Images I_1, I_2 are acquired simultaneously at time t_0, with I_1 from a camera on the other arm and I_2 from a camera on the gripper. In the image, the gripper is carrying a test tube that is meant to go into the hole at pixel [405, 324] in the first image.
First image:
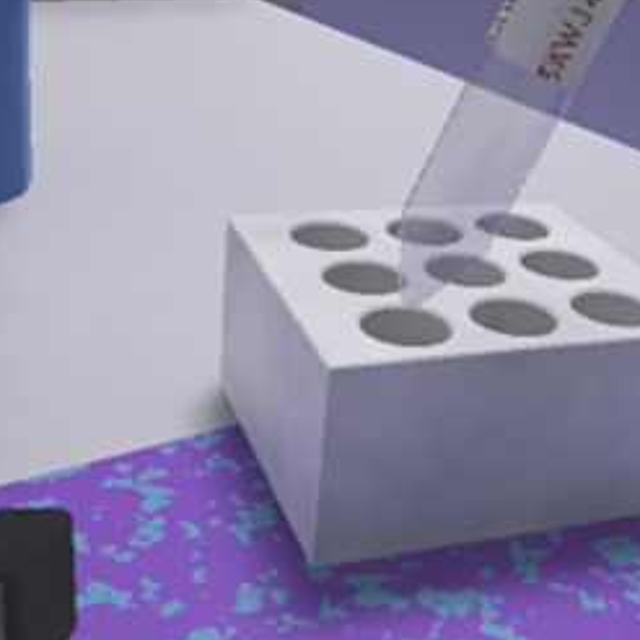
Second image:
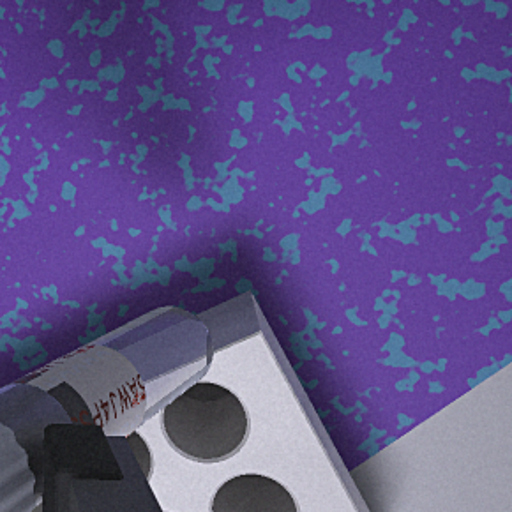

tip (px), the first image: (408, 300)
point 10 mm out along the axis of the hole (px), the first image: (409, 288)
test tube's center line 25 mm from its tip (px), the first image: (458, 205)
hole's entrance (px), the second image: (204, 421)
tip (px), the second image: (198, 330)
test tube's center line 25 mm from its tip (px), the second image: (162, 353)
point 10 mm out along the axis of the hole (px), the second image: (204, 434)
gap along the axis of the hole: 21.6 mm
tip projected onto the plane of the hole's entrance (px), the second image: (198, 312)
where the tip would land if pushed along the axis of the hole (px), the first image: (399, 386)
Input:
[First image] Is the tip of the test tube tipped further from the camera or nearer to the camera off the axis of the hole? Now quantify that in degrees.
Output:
1° further
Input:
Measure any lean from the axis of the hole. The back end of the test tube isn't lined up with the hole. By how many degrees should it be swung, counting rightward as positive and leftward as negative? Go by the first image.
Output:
-19°
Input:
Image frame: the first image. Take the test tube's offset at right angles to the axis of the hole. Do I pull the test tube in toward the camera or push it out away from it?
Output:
Push it out away from the camera, 33.2 mm.
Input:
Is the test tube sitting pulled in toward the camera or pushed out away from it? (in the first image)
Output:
Pulled in toward the camera, 33.2 mm.
